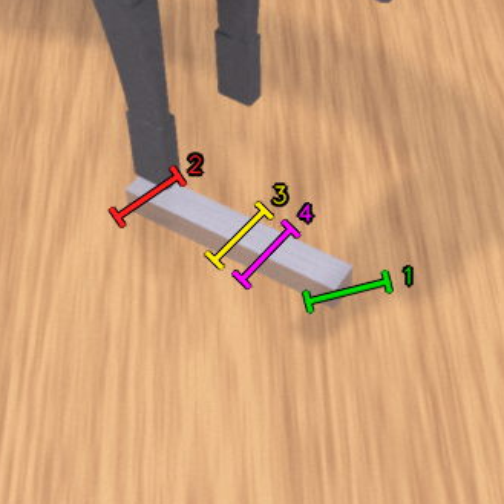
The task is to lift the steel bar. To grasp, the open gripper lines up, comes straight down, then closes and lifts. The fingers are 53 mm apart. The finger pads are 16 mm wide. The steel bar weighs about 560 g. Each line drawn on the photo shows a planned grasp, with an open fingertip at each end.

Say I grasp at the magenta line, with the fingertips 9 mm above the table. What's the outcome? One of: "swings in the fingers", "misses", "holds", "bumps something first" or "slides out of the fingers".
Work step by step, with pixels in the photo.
Open fingertips: [241, 279] and [290, 228]
Way in: clear.
The fingers overlap it by 11 mm from their tips.
Width at the pads: 23 mm
Once gripped, the pads press on it head-on.
Weight: about 560 g
Center of mass: [236, 236], 24 mm horizontally from the middle of where it's gripped
The pads can hold that.
Answer: holds
